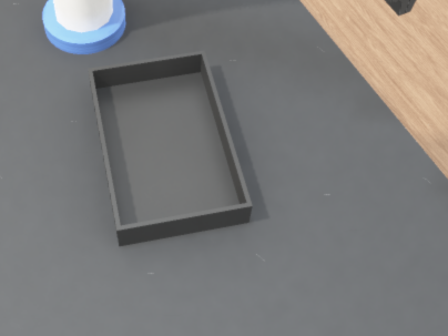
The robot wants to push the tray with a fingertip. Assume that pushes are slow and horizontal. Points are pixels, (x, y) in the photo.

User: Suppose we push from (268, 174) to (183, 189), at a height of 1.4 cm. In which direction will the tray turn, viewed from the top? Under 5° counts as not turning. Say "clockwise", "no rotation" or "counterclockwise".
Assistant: clockwise
